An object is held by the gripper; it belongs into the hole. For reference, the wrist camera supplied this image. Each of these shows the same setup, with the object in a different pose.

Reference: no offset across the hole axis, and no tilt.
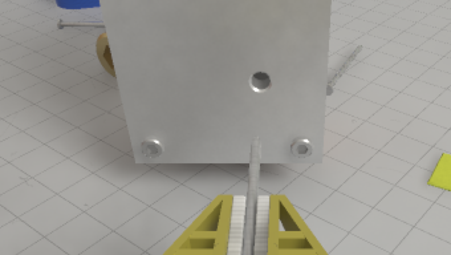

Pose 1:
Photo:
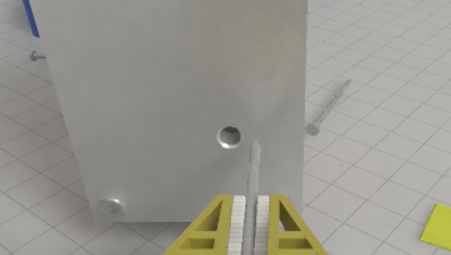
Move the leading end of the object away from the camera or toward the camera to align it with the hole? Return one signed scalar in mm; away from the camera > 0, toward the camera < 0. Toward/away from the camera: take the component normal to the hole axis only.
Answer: 2
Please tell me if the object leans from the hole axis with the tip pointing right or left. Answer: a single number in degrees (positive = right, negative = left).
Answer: 0
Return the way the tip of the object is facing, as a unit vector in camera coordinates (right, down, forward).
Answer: [-0.01, -0.61, 0.79]

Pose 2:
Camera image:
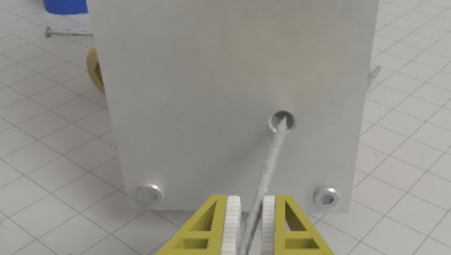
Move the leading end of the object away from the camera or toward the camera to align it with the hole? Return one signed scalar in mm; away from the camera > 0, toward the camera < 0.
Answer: 2
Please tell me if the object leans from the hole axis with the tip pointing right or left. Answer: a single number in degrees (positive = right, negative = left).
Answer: 13
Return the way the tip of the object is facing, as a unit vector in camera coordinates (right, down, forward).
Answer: [0.23, -0.80, 0.55]

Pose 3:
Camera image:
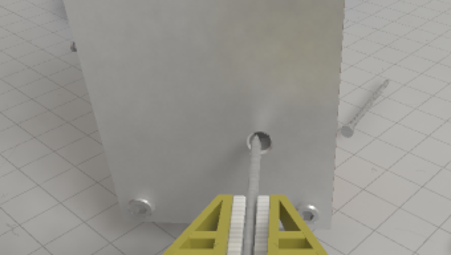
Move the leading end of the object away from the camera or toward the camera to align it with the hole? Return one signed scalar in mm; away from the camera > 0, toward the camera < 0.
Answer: 2
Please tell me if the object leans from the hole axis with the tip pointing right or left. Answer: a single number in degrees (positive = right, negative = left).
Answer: -4
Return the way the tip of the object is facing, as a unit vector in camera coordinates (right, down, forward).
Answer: [0.00, -0.65, 0.76]

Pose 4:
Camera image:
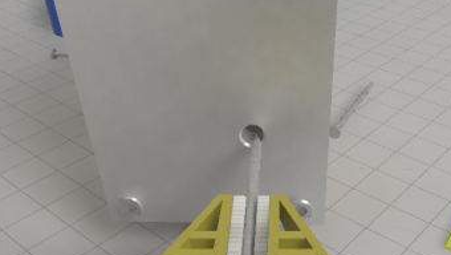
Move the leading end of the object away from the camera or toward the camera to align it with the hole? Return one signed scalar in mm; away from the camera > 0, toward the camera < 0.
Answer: 0
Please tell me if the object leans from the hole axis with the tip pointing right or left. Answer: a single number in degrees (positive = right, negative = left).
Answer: -2
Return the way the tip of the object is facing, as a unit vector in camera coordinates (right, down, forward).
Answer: [0.00, -0.65, 0.76]

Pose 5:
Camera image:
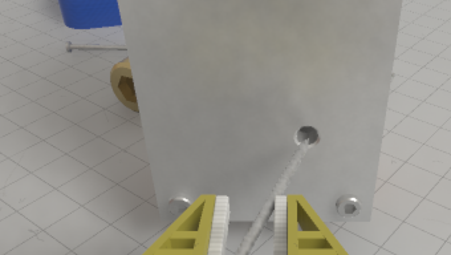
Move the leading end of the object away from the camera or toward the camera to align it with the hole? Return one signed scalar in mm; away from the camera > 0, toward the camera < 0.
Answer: 1
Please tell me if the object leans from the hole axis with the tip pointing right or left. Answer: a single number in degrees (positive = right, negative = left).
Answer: 19
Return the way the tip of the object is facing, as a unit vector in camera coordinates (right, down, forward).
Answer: [0.33, -0.61, 0.72]

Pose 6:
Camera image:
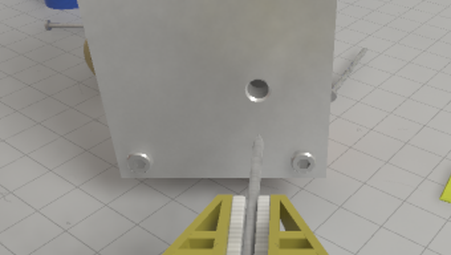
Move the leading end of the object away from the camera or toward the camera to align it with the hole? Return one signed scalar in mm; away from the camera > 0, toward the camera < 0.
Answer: -4
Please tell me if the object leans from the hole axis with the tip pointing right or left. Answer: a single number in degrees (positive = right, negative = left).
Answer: 1
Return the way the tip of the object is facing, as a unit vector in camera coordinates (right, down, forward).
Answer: [0.02, -0.66, 0.75]

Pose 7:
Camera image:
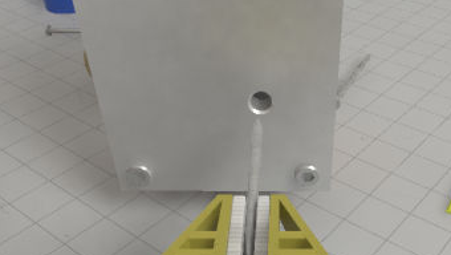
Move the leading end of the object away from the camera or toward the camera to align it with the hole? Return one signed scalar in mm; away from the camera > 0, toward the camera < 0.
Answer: 1
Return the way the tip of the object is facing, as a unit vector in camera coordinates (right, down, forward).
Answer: [0.02, -0.80, 0.60]
